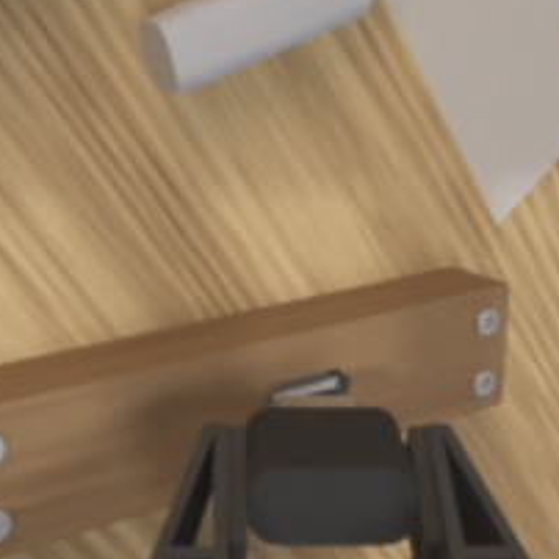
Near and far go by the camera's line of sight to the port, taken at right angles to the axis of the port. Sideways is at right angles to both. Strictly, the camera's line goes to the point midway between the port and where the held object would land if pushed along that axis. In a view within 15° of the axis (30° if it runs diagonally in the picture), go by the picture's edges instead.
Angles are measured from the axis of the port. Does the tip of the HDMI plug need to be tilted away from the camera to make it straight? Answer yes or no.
no
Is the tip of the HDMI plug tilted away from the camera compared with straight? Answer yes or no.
yes
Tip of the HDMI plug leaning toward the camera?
No
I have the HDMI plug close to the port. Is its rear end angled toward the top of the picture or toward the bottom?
Bottom
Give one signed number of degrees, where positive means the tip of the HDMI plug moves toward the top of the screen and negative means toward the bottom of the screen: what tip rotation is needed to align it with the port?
-20
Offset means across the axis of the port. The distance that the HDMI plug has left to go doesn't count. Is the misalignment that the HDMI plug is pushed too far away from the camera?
No
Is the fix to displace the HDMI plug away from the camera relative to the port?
Yes
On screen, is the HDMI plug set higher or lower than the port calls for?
lower
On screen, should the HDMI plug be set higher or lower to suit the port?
higher
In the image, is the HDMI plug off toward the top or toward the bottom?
Bottom
